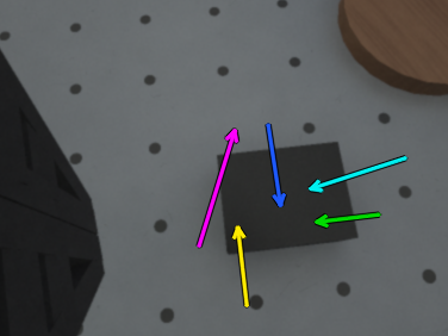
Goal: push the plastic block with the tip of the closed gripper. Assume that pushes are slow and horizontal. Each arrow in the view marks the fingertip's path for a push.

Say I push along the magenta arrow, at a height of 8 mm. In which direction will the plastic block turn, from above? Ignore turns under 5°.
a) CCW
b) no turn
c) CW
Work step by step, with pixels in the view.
The push goes from [199, 245] to [234, 130].
In the view, it goes mostly up.
The center of mass is at [281, 200].
The push's line passes left of the center of mass.
Pushing up, left of the center of mass, turns it clockwise.
Answer: c
